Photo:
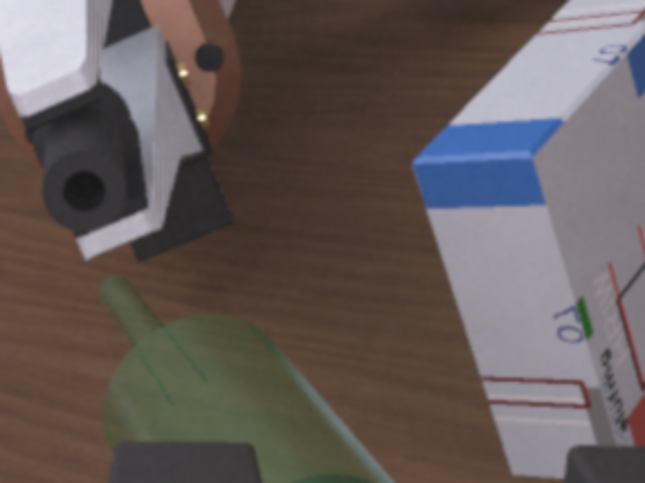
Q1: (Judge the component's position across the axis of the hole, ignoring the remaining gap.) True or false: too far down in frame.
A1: True
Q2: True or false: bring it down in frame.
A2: False
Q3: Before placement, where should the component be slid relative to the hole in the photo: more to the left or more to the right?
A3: It should be slid more to the left.
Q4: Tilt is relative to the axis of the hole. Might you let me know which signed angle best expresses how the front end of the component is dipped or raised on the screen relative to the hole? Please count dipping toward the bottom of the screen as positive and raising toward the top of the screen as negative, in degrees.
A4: -5.7°
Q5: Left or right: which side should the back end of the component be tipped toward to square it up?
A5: Left
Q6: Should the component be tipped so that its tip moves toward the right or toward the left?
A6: Its tip should move toward the right.
